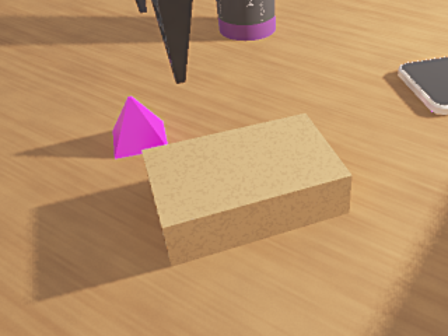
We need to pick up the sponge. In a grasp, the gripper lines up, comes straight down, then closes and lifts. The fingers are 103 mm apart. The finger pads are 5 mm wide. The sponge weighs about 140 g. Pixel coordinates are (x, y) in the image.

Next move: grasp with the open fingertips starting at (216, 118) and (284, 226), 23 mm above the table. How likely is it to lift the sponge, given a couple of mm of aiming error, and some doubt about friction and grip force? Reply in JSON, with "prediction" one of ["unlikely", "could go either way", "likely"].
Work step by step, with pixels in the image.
Way in: clear.
The fingers overlap it by 4 mm from their tips.
Width at the pads: 64 mm
Once gripped, the pads press on it head-on.
Weight: about 140 g
Center of mass: (245, 181), 2 mm horizontally from the middle of where it's gripped
The pads can hold that.
Answer: {"prediction": "likely"}
